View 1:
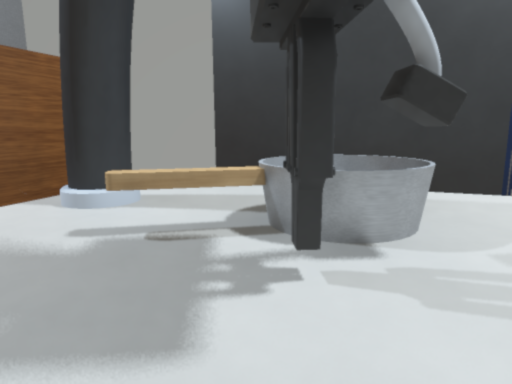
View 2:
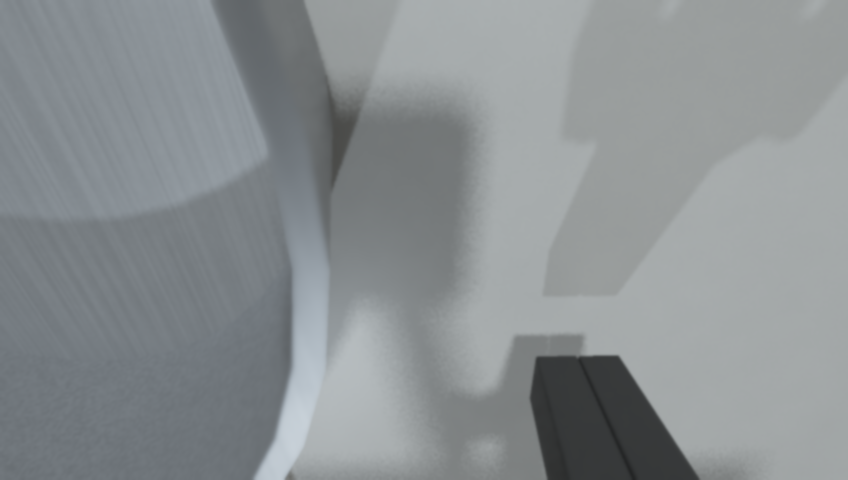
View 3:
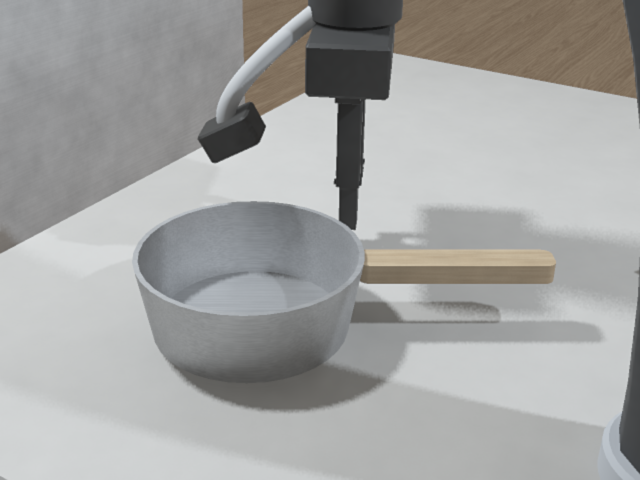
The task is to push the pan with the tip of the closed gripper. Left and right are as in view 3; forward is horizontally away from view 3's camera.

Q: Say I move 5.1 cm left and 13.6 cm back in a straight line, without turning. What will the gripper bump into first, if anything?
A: The pan
